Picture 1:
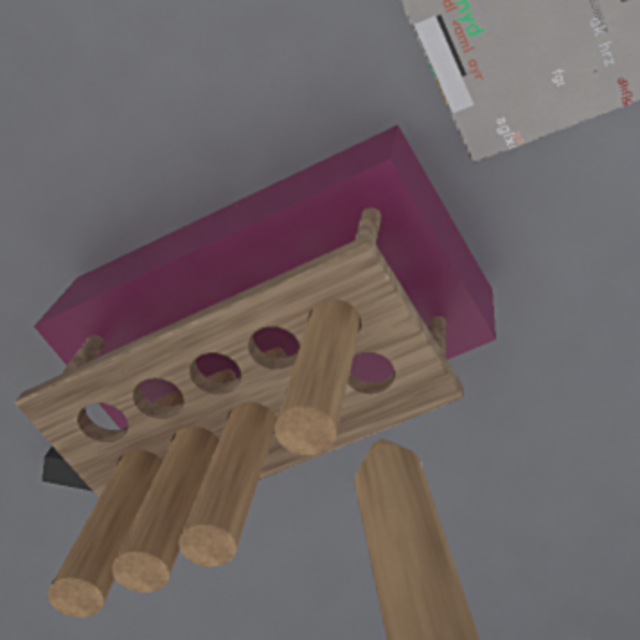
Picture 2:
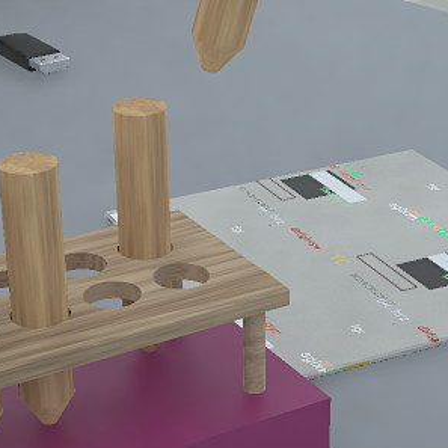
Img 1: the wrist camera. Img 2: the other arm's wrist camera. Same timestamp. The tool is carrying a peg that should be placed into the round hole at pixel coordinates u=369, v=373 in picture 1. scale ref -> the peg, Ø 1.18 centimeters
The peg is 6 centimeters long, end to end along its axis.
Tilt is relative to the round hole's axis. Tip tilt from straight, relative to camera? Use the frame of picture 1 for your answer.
6.6° away from the camera.

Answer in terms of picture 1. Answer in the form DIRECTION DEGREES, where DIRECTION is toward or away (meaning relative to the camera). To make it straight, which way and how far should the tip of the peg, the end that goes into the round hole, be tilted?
toward 6.6

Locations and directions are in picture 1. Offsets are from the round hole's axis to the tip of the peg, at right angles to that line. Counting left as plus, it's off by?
-5 mm

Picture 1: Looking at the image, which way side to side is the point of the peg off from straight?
Left

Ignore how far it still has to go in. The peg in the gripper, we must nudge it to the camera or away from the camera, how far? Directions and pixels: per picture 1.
Away from the camera, 19 mm.

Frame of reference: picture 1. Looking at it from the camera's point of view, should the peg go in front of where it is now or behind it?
behind

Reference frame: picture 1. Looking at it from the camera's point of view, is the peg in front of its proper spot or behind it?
front
